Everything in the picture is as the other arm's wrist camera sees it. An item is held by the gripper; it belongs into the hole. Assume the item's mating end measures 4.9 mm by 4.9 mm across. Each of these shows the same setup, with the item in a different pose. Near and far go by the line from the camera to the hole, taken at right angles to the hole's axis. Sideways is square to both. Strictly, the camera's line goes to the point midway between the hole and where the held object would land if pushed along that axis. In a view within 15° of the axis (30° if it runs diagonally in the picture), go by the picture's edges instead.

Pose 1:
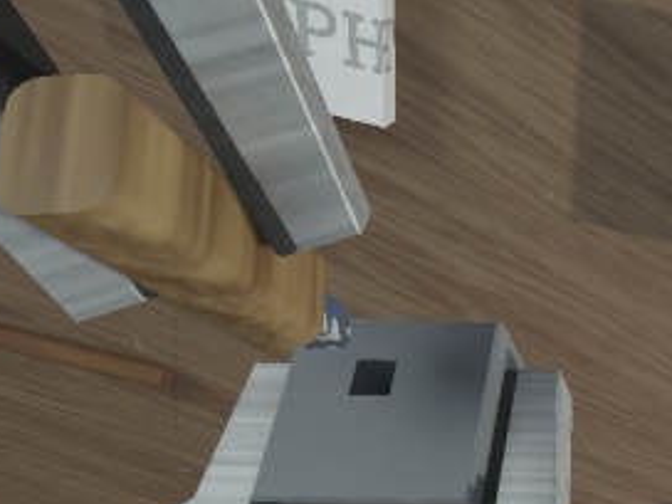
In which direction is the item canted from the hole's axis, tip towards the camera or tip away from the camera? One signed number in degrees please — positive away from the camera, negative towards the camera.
8
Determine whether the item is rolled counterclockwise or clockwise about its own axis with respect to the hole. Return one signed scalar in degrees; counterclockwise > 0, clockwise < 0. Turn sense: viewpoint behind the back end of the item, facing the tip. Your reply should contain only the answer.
6
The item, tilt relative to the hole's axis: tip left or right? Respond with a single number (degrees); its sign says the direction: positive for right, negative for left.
8
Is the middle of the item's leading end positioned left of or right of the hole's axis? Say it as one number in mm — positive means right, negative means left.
0.2
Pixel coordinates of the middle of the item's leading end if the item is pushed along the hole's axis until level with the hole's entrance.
(373, 376)

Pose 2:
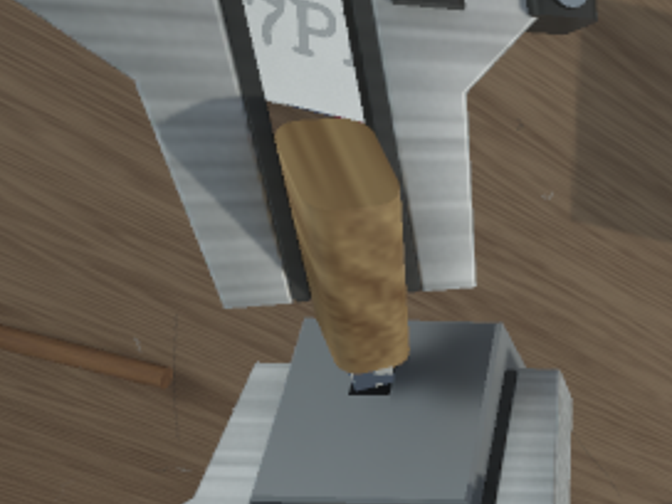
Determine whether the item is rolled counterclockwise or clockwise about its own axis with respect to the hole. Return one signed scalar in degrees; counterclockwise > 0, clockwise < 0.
31
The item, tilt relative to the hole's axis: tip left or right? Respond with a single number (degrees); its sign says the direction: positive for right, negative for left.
-18
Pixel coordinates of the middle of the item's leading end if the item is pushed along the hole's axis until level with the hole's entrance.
(372, 376)

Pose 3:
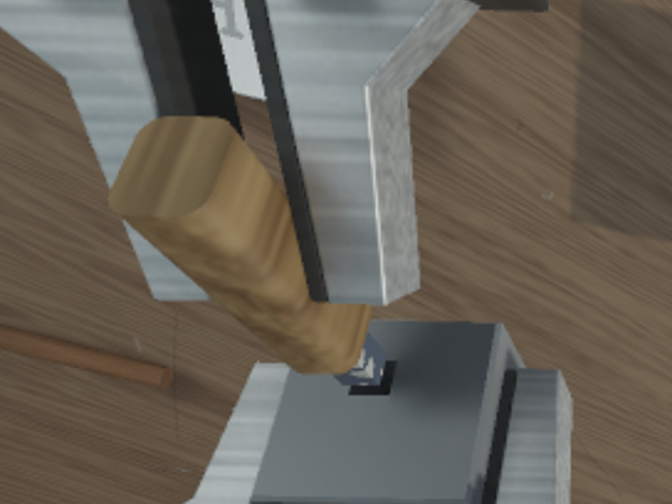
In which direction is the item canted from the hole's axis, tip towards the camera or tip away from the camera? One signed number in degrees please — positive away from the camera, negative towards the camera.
0
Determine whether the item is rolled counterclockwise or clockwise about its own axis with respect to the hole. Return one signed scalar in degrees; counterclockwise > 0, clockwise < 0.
0
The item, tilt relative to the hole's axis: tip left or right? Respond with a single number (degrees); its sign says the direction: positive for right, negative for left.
0
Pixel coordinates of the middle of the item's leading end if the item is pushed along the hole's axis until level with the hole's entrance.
(373, 378)
